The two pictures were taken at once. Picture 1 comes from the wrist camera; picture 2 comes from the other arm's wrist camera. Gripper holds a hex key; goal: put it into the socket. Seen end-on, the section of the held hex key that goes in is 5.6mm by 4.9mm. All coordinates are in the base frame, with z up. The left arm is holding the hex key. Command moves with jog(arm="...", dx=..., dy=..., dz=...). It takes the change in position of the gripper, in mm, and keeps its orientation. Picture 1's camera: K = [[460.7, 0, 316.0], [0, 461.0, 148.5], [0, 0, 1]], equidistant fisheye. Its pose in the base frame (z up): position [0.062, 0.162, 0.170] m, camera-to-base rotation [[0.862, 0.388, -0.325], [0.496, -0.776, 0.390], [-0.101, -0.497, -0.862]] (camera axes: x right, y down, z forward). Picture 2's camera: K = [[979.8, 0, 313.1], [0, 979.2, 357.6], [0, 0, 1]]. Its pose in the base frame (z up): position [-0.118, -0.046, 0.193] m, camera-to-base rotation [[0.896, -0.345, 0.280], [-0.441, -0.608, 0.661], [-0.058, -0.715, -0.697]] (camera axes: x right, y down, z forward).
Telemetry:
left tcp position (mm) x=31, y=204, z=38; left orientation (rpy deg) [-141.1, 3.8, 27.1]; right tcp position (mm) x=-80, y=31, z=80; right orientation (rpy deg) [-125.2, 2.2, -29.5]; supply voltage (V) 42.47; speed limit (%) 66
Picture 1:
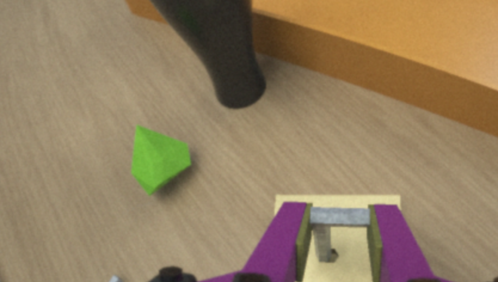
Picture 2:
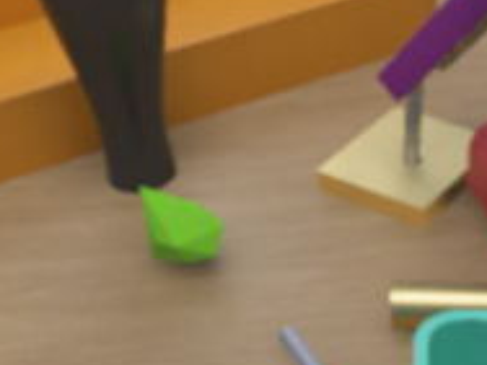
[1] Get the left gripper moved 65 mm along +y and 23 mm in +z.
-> jog(arm="left", dx=0, dy=65, dz=23)
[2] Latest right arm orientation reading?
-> [-125.2, 2.2, -29.5]
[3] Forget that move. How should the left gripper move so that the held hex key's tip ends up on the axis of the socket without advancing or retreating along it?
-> jog(arm="left", dx=2, dy=1, dz=0)
